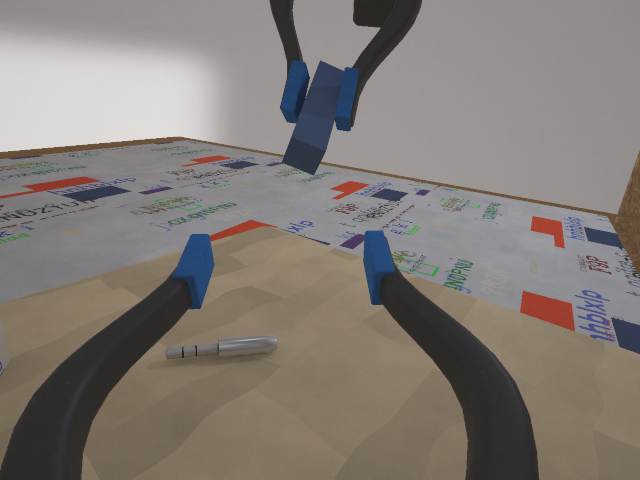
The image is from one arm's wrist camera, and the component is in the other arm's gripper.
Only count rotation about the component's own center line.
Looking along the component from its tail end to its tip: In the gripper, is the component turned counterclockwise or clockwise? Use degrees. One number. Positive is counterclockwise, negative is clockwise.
20
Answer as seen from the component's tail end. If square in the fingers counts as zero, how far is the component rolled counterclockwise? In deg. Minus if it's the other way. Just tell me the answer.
20
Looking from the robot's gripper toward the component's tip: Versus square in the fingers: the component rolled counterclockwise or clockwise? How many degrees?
20° counterclockwise
